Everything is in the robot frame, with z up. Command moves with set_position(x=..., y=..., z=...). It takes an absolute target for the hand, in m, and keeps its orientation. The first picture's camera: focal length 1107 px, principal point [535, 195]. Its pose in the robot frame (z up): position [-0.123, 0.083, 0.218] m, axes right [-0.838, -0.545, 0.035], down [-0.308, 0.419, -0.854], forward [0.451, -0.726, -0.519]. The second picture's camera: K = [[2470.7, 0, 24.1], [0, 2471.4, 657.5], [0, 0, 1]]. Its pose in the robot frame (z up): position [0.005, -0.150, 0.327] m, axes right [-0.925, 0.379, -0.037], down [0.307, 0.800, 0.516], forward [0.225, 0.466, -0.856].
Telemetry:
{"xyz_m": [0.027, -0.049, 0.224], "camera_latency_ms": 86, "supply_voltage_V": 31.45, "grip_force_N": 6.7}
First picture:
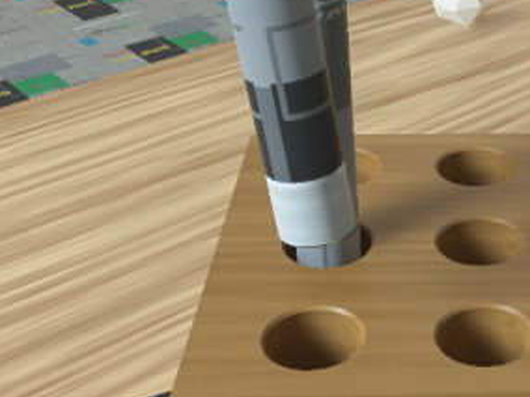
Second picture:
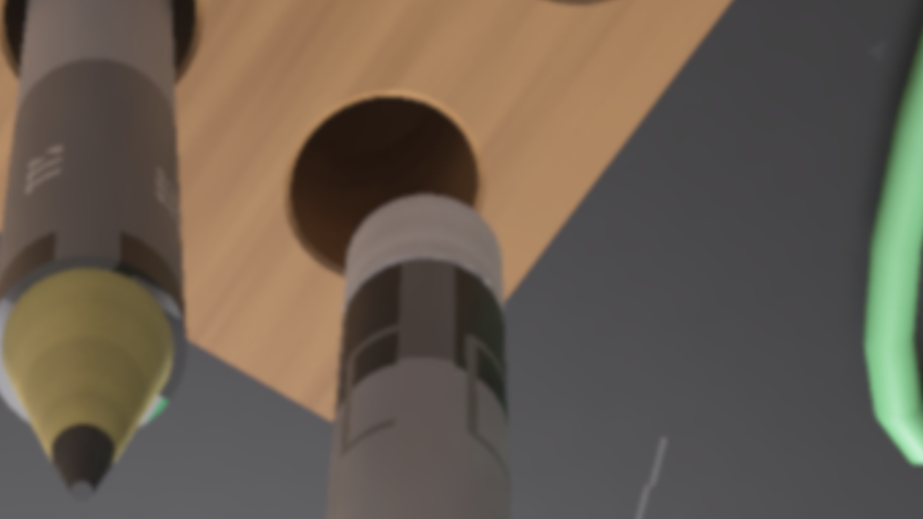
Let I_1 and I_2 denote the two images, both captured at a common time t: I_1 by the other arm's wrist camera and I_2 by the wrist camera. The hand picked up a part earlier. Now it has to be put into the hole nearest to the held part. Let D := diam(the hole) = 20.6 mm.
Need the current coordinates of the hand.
[0.027, -0.049, 0.224]
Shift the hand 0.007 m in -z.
set_position(x=0.027, y=-0.049, z=0.217)
